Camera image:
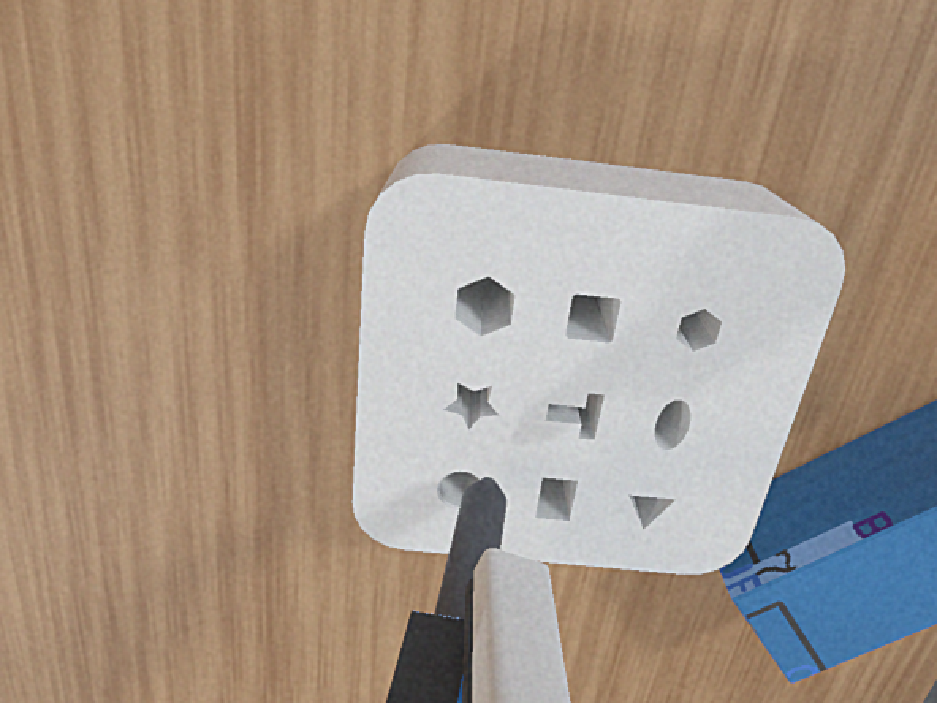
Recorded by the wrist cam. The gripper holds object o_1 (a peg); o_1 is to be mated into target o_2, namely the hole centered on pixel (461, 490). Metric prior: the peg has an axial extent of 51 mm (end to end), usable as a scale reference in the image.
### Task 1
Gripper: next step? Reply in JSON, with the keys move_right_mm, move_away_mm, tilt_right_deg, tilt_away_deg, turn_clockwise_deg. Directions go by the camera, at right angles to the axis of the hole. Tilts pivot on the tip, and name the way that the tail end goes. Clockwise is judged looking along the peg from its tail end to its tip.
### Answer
{"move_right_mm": -5.1, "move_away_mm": 7.2, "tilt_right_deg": 7, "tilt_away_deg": -1, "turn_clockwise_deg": 0}

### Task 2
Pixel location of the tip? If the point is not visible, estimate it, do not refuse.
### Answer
(488, 483)

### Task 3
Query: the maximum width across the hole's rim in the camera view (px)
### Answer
44 px

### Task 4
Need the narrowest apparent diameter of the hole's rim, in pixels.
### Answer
35 px

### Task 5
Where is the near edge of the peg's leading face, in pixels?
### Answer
(488, 476)

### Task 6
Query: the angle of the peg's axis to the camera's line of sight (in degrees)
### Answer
39°

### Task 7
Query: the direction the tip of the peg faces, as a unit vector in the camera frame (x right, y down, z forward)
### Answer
[0.11, -0.44, 0.89]

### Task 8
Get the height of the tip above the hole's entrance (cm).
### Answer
0.68 cm

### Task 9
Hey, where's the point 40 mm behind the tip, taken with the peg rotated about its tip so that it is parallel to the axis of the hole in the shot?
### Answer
(488, 672)

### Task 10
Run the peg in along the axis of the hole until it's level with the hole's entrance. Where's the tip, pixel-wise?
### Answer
(487, 461)
